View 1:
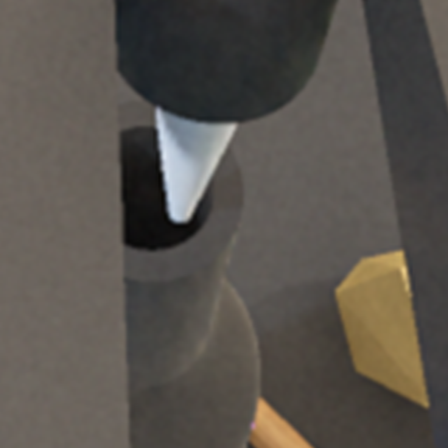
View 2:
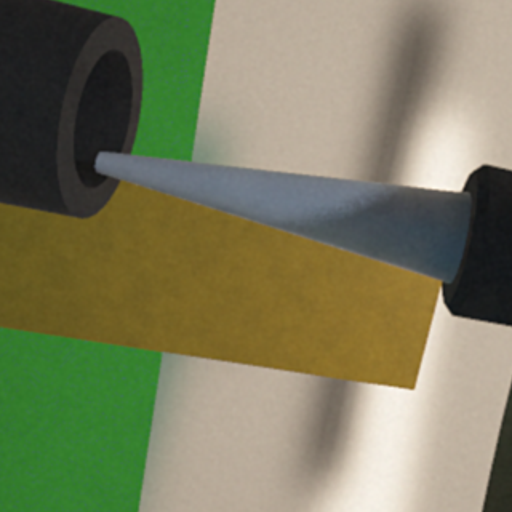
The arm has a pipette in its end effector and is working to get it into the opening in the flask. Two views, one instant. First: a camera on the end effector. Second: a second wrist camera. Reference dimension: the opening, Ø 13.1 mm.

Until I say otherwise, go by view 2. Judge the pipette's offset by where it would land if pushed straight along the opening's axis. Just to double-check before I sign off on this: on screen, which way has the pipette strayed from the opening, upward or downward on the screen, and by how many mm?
Downward, 4.0 mm
